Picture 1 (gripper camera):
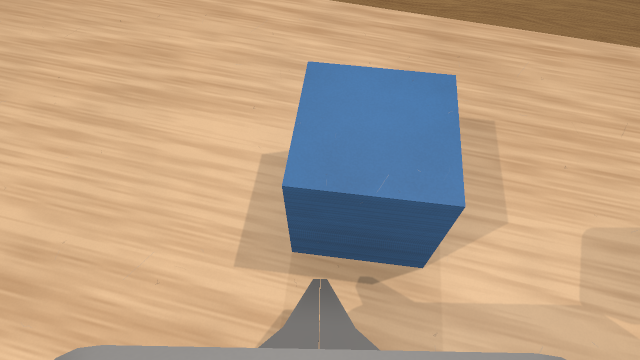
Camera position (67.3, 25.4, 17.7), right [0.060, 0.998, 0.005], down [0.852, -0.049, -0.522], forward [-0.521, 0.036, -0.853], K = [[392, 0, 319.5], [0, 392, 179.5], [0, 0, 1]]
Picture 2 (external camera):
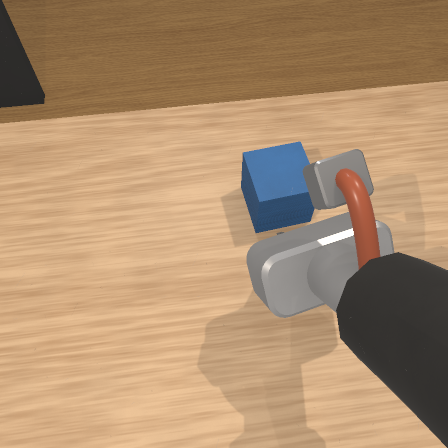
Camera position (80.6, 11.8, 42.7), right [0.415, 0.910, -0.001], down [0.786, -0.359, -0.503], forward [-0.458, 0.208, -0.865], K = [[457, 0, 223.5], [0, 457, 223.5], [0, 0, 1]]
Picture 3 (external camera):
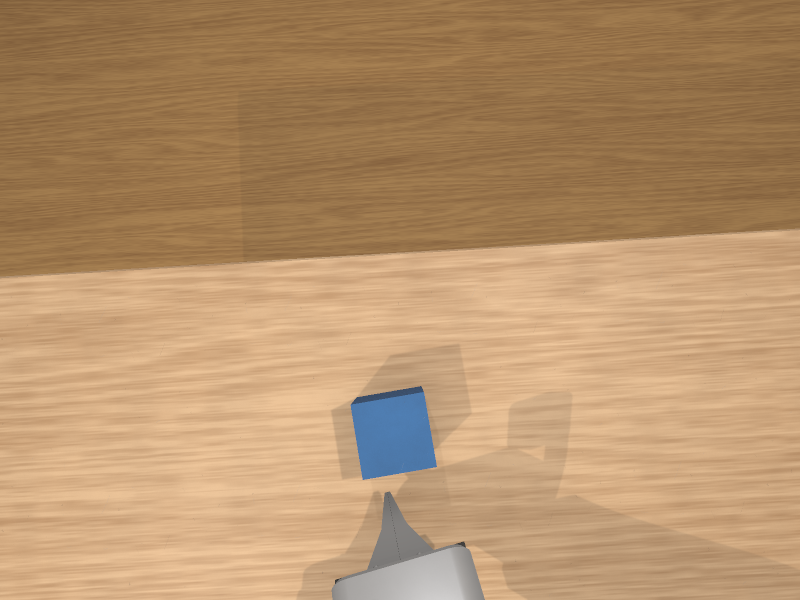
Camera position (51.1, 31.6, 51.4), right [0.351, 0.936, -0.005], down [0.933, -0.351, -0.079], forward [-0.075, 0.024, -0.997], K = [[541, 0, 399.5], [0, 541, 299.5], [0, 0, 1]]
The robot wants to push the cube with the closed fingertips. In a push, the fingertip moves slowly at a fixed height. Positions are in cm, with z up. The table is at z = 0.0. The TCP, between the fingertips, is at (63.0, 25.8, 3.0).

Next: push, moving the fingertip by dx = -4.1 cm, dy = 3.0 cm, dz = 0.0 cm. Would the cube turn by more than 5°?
Yes

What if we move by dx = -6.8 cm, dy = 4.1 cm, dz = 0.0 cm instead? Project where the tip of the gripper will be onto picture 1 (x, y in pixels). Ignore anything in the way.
(398, 135)

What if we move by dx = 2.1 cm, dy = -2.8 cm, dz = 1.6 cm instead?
(236, 340)

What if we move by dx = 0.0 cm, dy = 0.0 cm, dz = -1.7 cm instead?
(319, 295)

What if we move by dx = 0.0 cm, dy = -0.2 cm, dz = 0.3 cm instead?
(314, 281)

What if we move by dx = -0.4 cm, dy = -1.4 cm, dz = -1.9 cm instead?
(286, 289)

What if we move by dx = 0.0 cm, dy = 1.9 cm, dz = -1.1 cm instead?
(365, 289)
